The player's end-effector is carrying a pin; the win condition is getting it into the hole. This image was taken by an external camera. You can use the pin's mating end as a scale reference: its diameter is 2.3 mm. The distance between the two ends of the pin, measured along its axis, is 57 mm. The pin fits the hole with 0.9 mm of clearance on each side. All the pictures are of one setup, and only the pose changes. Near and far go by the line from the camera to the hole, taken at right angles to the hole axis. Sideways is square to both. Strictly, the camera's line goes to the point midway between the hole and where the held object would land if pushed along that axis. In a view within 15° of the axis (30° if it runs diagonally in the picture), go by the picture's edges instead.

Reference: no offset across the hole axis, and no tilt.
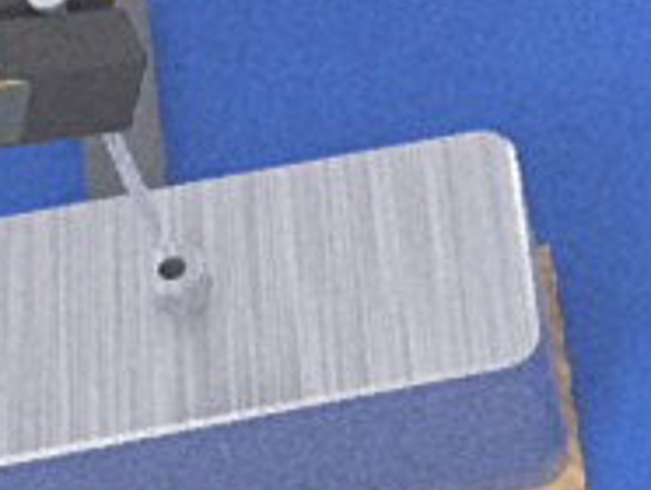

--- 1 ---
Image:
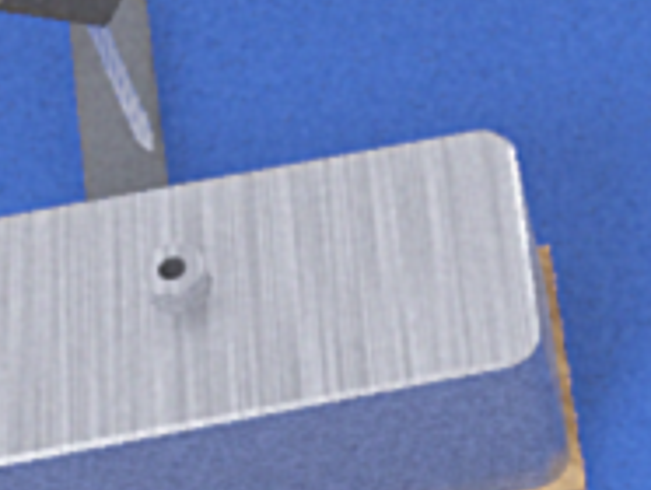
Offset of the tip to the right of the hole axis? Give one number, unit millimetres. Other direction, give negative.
3.8
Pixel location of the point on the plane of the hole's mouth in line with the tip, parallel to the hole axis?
[197, 259]

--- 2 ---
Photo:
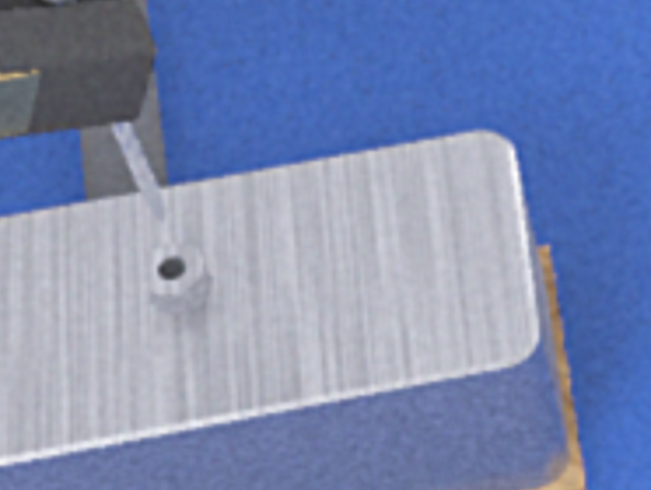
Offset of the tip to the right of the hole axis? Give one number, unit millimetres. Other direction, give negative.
1.6
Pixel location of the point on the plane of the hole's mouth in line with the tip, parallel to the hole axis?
[182, 263]

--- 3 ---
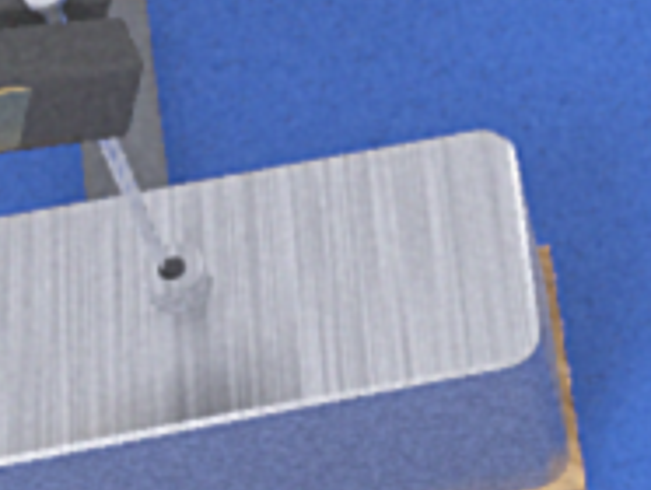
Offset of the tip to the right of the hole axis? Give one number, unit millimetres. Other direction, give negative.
-1.1
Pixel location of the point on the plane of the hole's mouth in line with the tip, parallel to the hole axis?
[164, 271]

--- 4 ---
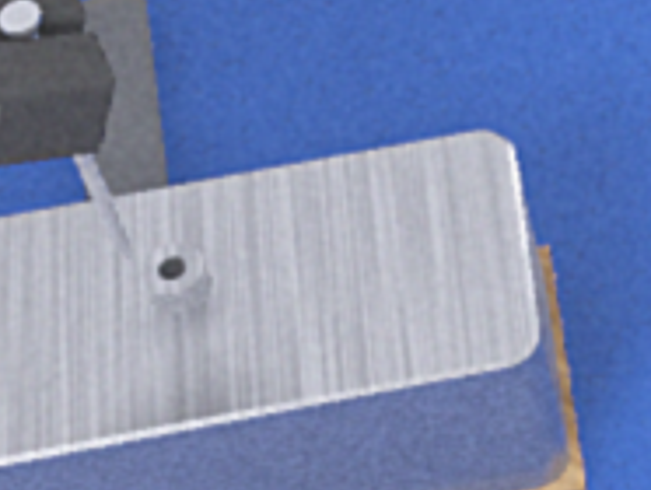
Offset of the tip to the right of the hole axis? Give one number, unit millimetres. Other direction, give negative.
-4.8
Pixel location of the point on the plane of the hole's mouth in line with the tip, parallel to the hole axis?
[132, 264]

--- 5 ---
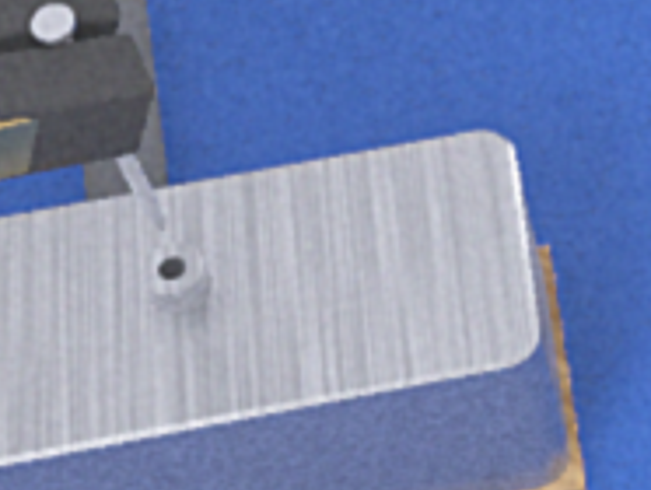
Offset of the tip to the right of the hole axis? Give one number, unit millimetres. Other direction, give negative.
1.1
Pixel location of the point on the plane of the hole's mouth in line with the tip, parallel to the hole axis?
[179, 264]

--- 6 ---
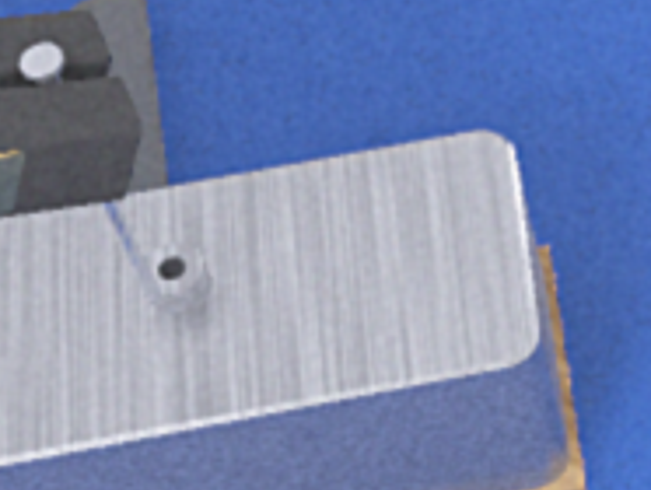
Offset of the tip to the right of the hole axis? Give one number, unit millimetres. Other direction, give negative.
-3.7
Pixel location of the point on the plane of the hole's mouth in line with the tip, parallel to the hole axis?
[168, 326]

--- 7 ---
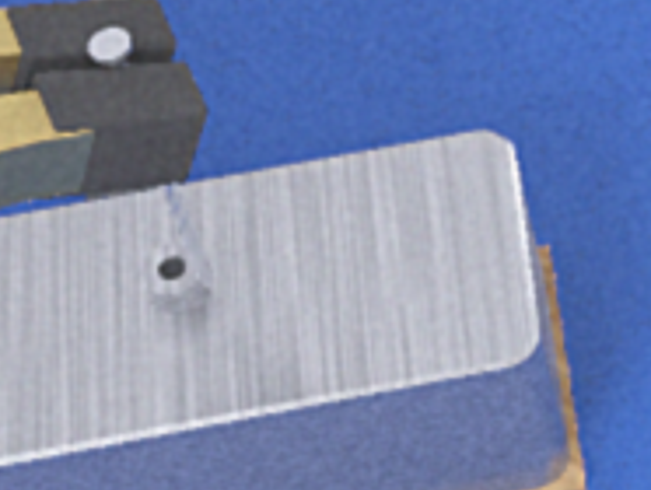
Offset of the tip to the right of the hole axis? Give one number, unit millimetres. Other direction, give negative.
3.9
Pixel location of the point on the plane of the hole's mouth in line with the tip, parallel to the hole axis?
[212, 291]
